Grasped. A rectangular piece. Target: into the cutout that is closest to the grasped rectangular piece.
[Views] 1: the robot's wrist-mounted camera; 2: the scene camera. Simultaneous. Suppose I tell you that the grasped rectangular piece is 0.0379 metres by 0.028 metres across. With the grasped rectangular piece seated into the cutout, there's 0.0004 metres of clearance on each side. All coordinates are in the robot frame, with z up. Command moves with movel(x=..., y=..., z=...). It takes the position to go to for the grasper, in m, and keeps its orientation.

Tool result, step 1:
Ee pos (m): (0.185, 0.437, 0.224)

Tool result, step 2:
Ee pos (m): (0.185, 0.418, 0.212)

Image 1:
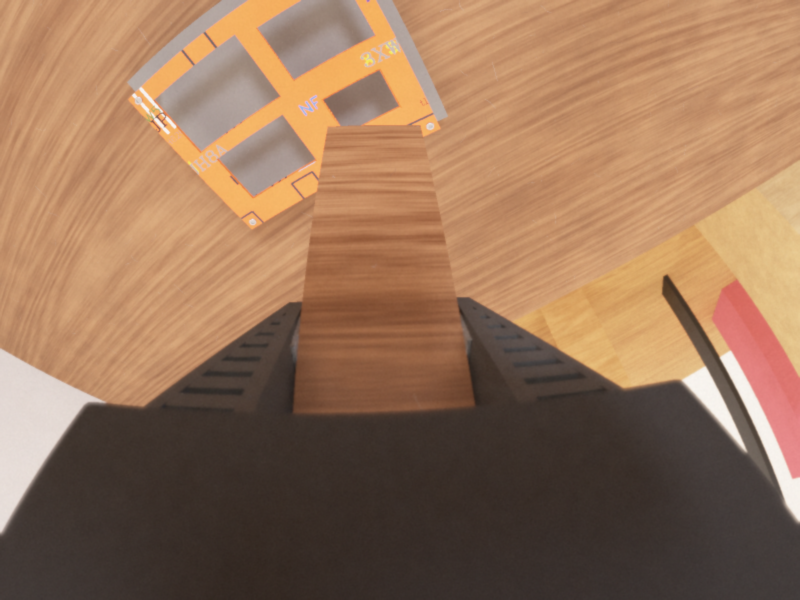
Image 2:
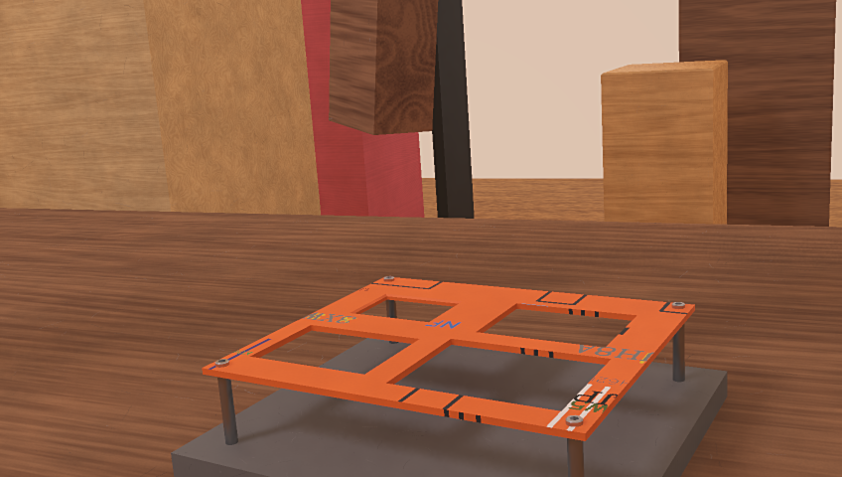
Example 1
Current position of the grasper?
(0.185, 0.418, 0.212)

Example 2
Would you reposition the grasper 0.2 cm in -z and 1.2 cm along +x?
movel(x=0.197, y=0.418, z=0.210)

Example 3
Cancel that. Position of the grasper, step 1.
(0.185, 0.437, 0.224)
